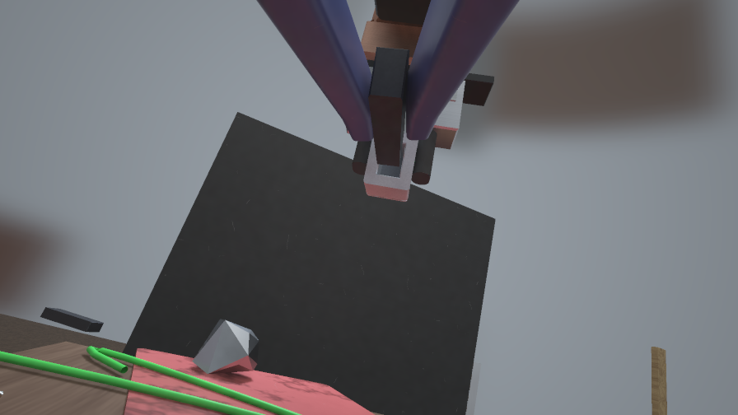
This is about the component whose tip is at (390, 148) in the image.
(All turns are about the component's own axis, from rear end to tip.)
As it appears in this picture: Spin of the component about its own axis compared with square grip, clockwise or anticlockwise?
clockwise
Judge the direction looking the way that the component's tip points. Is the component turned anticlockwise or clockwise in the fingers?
clockwise
